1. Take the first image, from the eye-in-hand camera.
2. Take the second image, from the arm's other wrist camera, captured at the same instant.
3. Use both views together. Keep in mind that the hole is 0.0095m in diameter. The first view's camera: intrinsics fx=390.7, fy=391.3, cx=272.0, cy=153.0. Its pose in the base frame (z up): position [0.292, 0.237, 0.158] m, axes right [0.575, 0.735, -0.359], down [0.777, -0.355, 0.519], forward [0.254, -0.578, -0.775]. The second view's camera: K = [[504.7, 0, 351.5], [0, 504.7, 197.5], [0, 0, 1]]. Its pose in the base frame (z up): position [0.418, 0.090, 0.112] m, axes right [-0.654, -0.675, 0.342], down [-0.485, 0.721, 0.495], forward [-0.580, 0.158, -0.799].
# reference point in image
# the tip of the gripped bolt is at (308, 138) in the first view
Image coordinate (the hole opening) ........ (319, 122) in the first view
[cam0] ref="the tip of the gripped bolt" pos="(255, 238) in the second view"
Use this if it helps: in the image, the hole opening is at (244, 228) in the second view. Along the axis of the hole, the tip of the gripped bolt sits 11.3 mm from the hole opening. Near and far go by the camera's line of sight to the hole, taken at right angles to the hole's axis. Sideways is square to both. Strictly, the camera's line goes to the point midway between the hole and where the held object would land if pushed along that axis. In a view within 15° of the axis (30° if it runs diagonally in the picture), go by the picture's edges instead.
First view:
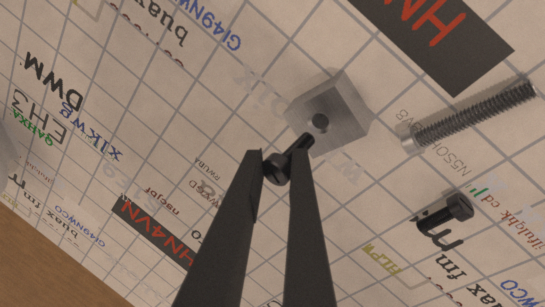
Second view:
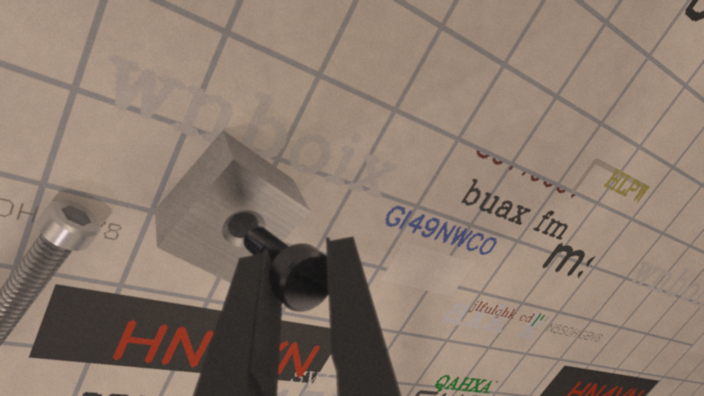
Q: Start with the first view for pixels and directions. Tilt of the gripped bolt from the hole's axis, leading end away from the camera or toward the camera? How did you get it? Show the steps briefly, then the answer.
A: Leading end at (308, 138)
30 mm back along its center line: (273, 173)
If it were straight, that would be at (289, 171)
The difference has a component of 11.9 px away from the camera
At about 1.67 px/mm, that's 11.9 / 1.67 = 7.1 mm
Its rear end leans asin(7.1 / 30) = 14° that way, so its leading end points toward the camera
Answer: Toward
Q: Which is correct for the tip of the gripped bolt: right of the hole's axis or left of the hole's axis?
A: Left
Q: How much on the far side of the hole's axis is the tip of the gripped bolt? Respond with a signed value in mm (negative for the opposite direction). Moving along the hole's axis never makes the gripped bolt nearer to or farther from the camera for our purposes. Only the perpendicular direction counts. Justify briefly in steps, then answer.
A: The first view: leading end at (308, 138), hole at (319, 122)
The second view: leading end at (255, 238), hole at (244, 228)
Let g be the gap along the axis, d the offset away from the first view's camera, and s the offset to the right in the first view
s ≈ -0.6 mm
In the first view it looks 9.3 mm out along the axis: 0.53 g + 0.85 d = 9.3
In the second view it looks 3.7 mm out along the axis: 0.57 g - 0.75 d - 0.34 s = 3.7
Solving: g = 11.3 mm, d = 3.9 mm
Answer: 3.9
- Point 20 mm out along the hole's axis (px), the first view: (308, 141)
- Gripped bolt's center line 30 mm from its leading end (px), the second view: (308, 282)
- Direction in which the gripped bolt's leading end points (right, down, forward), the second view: [-0.56, -0.28, 0.78]
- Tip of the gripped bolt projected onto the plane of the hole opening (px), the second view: (248, 217)
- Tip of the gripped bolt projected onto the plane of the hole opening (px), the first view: (315, 127)
